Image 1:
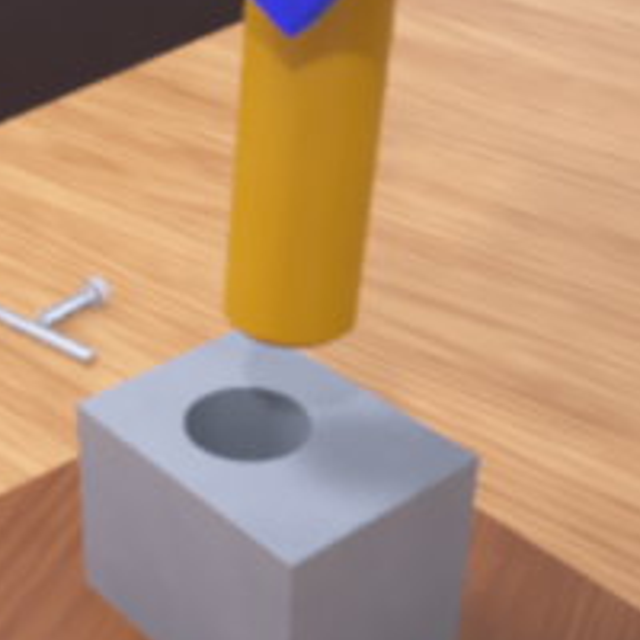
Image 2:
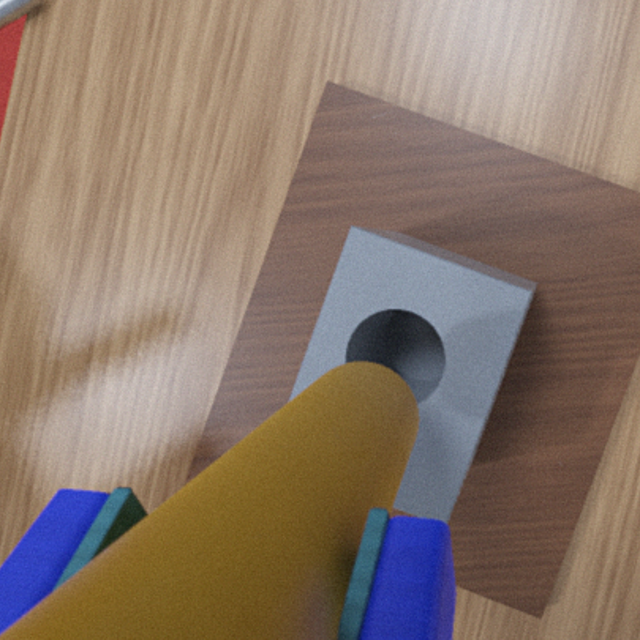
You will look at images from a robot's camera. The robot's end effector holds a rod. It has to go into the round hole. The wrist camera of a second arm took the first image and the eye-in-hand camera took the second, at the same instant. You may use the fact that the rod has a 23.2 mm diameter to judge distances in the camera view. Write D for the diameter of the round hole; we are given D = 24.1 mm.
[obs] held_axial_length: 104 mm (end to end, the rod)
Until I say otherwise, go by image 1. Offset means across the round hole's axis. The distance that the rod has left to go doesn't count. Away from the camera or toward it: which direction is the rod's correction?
Away from the camera.
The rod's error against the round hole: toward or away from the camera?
Toward
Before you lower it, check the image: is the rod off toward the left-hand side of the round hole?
No
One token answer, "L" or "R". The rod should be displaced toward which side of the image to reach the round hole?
L
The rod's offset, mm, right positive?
6.7 mm
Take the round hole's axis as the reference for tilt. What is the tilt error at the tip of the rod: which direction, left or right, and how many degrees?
Left, 3.3°
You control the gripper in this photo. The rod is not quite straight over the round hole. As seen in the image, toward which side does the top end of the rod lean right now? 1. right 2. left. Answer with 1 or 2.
1
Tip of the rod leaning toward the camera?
Yes
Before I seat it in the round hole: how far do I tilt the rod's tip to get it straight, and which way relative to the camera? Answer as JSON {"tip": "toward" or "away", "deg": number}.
{"tip": "away", "deg": 5.5}
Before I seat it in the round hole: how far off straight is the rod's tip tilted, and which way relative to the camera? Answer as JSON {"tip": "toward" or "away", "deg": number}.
{"tip": "toward", "deg": 5.5}
